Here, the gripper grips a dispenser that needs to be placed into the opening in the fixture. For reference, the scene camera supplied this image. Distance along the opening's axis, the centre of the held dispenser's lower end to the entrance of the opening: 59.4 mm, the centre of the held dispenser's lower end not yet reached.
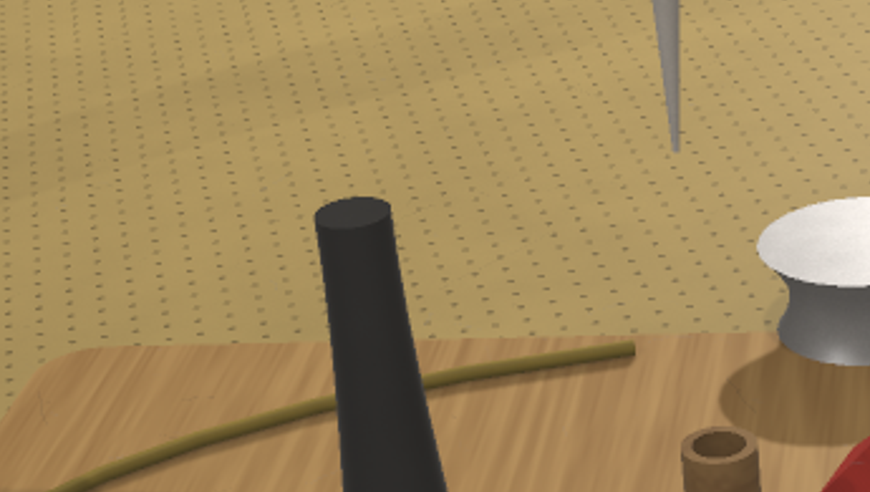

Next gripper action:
Swing the dispenser's top 3.2 degrees closer to the camera, pivoting on its bottom. Move the dispenser 3.5 mm right and 5.6 mm closer to the camera. Then push it straight in.
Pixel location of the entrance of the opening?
(719, 444)
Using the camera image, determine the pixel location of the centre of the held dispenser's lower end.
(676, 151)
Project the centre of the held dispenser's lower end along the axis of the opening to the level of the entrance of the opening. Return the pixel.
(699, 432)
